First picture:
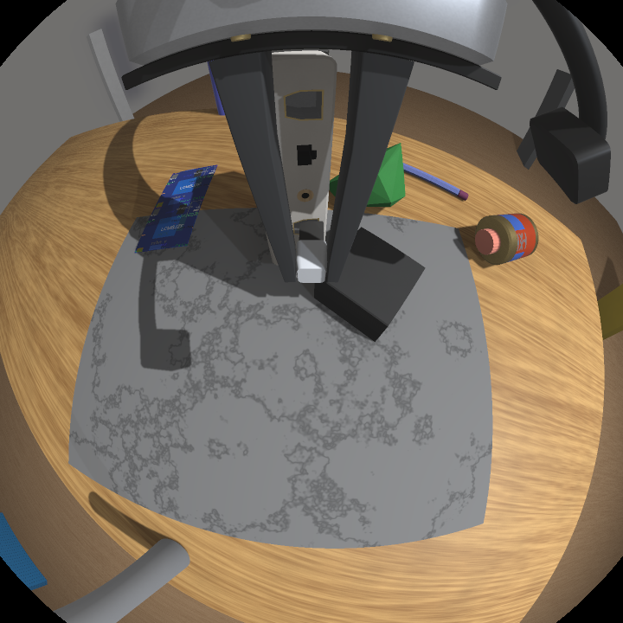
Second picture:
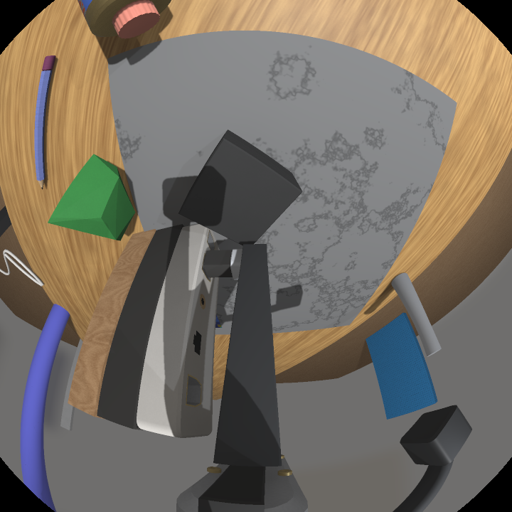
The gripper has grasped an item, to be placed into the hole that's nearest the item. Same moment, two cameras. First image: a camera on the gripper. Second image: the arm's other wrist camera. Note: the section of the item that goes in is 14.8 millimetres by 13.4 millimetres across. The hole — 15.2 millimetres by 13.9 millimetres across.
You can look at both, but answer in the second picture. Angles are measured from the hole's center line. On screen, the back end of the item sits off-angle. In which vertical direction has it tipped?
Down
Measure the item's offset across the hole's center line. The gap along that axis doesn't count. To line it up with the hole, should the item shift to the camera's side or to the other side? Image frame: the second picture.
the other side
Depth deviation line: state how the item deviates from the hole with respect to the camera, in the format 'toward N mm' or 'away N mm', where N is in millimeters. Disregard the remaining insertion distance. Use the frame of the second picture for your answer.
toward 2.4 mm
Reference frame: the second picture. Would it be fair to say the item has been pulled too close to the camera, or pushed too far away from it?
pulled
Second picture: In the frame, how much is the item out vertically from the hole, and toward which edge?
2.4 mm, toward the top edge
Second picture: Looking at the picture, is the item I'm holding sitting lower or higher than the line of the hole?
higher
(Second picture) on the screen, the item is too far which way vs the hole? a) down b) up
b
